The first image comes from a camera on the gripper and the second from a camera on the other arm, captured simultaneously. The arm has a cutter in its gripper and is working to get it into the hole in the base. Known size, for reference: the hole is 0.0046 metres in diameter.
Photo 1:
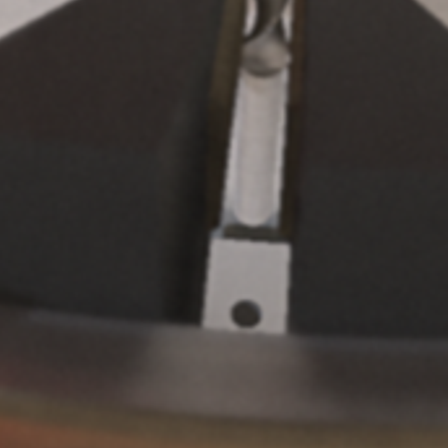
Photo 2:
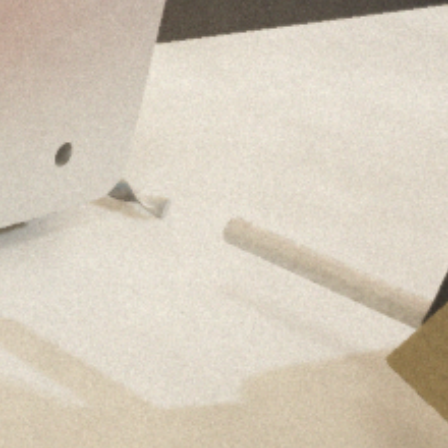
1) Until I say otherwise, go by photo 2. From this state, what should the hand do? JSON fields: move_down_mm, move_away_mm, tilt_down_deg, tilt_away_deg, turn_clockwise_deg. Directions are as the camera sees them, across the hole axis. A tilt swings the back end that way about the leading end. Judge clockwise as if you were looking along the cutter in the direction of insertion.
{"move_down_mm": 0.1, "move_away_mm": 0.1, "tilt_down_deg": 0, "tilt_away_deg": 0, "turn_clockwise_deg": 0}
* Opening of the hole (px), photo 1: [246, 314]
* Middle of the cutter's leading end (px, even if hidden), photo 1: [252, 210]
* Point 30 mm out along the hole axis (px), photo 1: [251, 223]
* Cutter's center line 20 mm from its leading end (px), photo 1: [258, 120]
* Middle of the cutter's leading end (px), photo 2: [230, 228]
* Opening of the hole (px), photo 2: [63, 154]
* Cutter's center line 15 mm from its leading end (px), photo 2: [320, 268]
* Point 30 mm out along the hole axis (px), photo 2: [209, 219]
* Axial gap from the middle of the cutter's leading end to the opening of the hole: 0.0337 m
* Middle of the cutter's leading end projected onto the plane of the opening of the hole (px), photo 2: [63, 154]
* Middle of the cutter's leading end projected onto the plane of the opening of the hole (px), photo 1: [246, 314]
